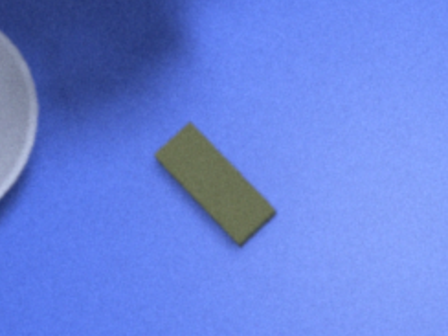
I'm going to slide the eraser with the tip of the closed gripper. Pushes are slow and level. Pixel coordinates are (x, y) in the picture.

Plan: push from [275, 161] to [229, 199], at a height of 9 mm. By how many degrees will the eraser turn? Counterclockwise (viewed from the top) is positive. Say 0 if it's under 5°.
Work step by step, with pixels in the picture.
In the picture, it goes mostly left.
The center of mass is at [215, 184].
The push's line passes below the center of mass.
Pushing left, below the center of mass, turns it clockwise.
Answer: -31
